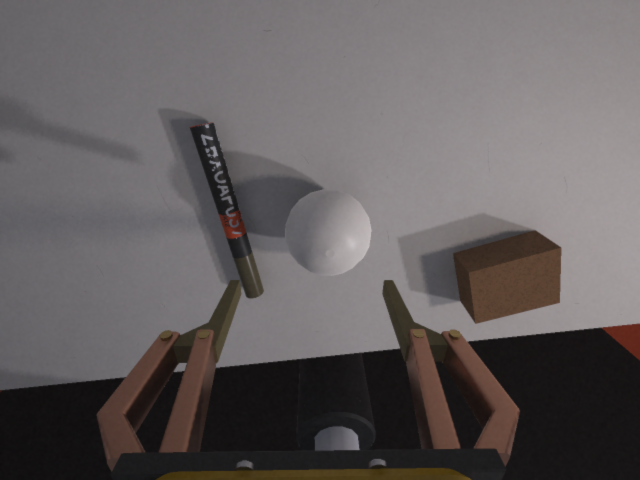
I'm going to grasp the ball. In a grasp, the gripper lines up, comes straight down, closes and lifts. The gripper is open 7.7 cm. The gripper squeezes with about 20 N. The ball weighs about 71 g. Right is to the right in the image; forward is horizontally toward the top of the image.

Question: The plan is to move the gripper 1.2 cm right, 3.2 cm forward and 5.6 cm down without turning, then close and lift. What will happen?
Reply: A finger catches its edge, and pushes it aside.

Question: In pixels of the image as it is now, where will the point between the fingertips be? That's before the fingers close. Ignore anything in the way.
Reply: [330, 196]

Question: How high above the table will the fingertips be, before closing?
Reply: 3.7 cm

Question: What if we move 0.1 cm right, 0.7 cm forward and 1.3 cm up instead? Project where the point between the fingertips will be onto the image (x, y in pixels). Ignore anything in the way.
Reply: [314, 290]

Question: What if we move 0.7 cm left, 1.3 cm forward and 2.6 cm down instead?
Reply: [301, 243]

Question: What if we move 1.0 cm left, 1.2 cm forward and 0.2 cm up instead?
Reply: [292, 271]

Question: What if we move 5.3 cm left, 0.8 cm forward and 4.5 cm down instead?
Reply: [231, 237]
